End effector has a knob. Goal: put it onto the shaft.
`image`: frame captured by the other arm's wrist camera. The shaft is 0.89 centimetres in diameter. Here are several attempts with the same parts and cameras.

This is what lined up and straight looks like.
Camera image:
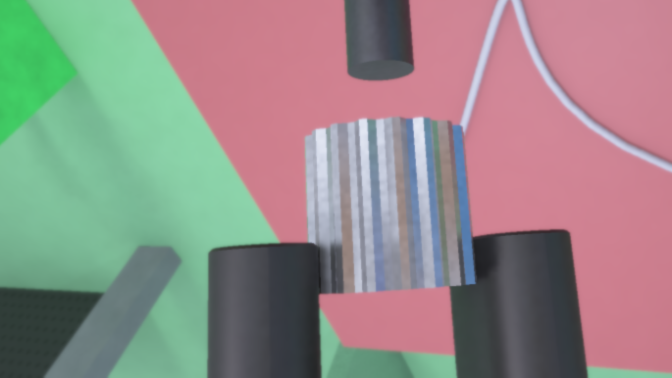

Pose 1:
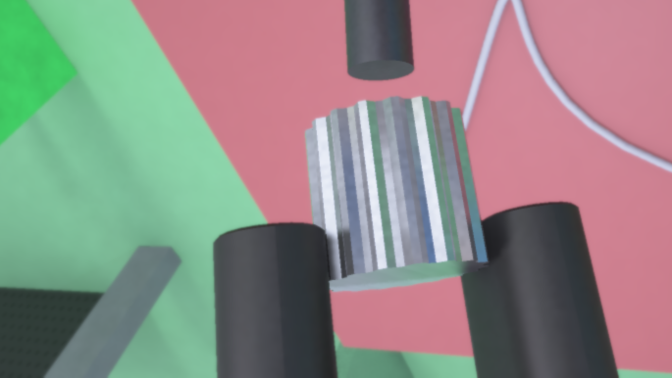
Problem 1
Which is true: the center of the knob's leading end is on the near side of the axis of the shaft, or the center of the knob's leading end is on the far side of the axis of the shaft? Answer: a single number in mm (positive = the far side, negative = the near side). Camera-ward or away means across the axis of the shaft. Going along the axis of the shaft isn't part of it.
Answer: 0

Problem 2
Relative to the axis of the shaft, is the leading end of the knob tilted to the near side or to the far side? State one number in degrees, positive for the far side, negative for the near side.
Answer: 7

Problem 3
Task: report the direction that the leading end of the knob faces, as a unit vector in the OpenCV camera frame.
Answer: [-0.14, -0.93, 0.36]

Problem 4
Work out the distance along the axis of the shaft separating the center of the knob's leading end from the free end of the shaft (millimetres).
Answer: 8

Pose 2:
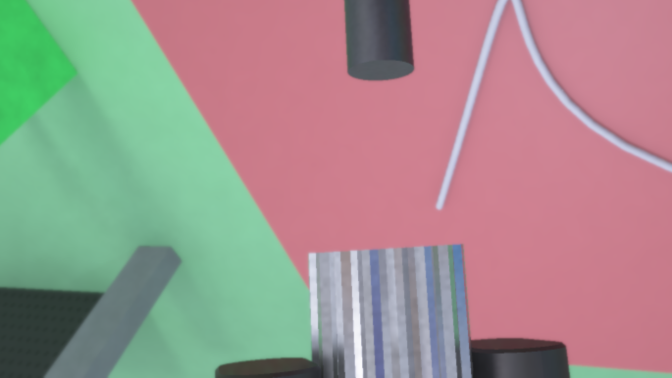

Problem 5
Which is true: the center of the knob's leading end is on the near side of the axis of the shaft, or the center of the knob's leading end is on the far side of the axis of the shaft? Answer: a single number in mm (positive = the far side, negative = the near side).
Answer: 6

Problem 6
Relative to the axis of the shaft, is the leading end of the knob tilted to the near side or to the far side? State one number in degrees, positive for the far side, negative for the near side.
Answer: -2

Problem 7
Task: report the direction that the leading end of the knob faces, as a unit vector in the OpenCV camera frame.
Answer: [-0.06, -0.98, 0.20]

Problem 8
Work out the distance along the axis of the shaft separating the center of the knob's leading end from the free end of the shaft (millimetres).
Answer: 23
